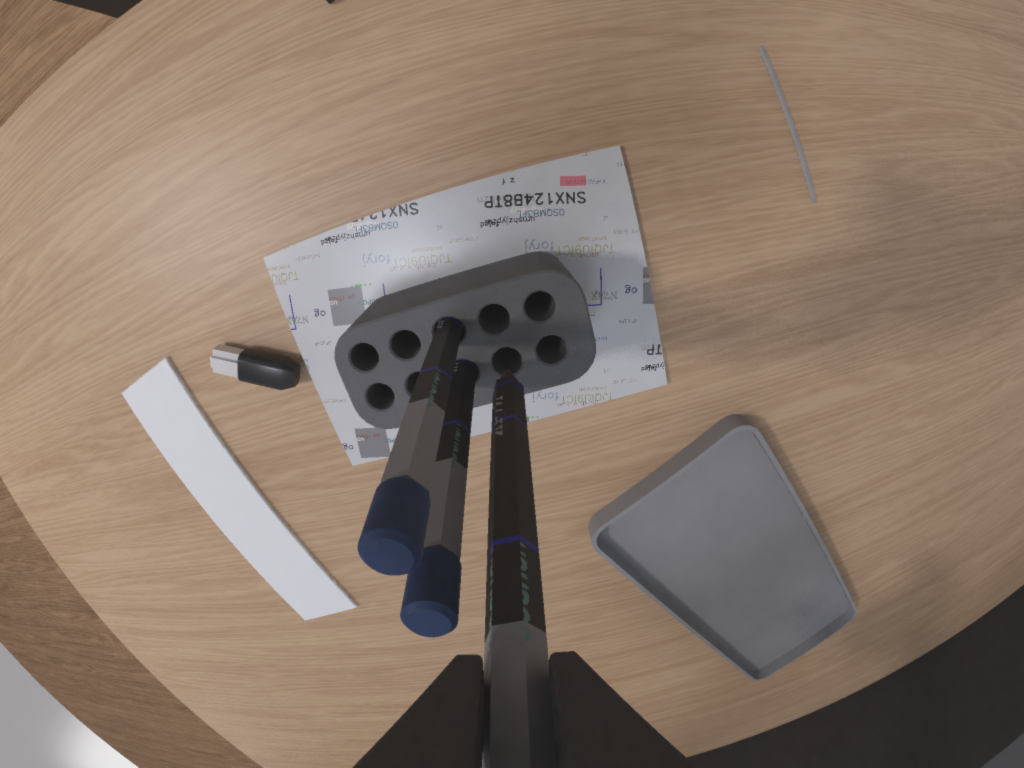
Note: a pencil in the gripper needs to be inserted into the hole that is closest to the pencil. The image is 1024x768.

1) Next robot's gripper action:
It's lined up and straight, so push it straight in.

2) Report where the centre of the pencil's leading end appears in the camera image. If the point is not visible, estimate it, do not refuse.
(507, 369)

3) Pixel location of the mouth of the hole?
(507, 362)

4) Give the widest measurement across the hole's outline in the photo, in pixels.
31 px

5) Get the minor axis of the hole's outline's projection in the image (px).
28 px

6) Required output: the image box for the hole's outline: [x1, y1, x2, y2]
[491, 347, 522, 376]

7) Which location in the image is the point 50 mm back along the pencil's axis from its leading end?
(509, 455)

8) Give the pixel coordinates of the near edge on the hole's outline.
(506, 347)

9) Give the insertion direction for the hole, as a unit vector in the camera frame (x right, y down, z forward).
[-0.03, -0.40, 0.92]

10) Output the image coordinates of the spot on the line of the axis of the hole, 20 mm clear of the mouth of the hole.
(508, 386)

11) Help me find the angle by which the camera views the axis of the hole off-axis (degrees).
21°

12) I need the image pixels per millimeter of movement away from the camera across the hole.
2.8

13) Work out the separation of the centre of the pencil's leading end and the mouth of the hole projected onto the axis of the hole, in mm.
6.4 mm

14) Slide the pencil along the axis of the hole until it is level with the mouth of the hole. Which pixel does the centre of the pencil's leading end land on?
(507, 362)
